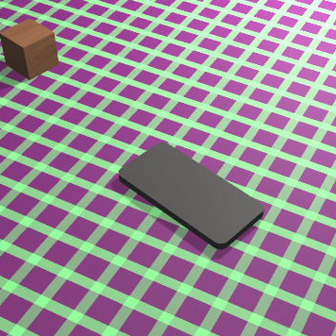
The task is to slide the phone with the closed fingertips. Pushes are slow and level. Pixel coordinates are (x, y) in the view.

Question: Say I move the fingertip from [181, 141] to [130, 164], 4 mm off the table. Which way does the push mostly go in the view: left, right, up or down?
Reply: left

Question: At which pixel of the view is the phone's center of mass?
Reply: [189, 192]

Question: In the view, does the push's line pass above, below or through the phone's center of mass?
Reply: Above it

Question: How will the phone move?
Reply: It slides, and turns counterclockwise by about 30° (seen from above).
